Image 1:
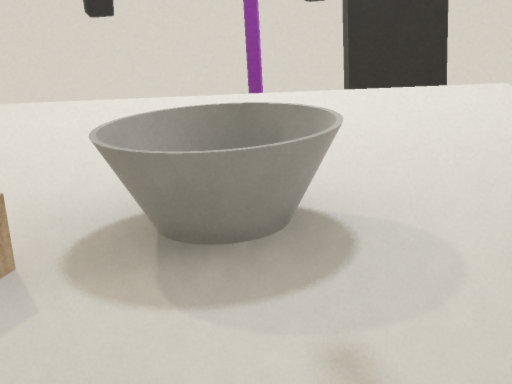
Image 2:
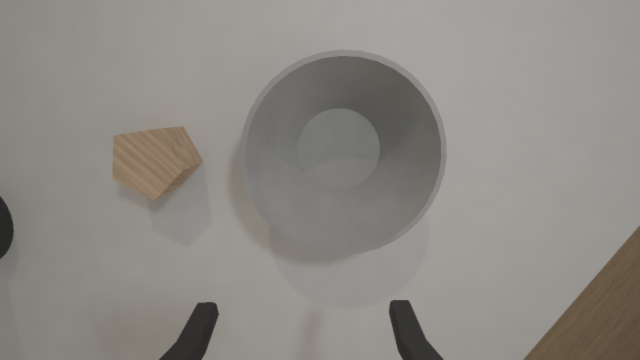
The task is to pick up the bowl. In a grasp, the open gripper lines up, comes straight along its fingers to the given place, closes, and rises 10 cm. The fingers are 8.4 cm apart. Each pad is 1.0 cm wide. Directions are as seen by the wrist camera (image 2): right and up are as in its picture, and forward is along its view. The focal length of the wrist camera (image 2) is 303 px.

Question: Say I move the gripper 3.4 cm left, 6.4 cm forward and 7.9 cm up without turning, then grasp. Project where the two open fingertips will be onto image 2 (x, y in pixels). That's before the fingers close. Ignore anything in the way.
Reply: (200, 157) and (320, 155)

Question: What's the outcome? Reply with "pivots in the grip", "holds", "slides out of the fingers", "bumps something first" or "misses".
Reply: pivots in the grip
